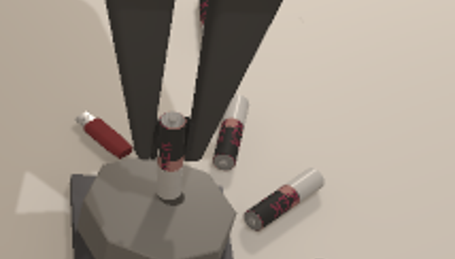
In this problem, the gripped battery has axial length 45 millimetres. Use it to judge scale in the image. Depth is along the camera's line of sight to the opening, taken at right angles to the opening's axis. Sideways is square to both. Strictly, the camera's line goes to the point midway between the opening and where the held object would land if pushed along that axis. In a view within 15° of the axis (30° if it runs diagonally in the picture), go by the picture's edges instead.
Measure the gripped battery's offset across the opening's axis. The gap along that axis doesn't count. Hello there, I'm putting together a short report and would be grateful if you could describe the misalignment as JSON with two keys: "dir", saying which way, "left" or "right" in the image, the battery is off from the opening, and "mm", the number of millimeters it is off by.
{"dir": "left", "mm": 1}
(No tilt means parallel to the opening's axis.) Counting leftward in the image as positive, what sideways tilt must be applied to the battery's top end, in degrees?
-8°
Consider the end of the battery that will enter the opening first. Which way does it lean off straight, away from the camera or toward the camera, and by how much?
Away from the camera, 4°
